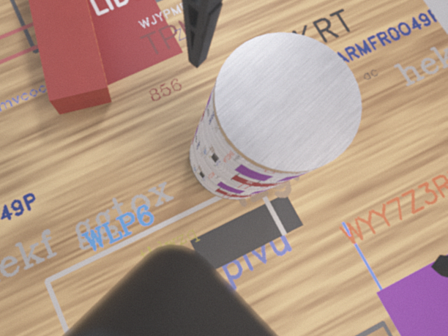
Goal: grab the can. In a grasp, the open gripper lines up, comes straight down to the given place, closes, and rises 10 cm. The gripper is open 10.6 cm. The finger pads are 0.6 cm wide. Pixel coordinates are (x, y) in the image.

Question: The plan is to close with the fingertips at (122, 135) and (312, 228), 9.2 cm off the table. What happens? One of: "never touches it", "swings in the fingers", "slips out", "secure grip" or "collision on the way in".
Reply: never touches it
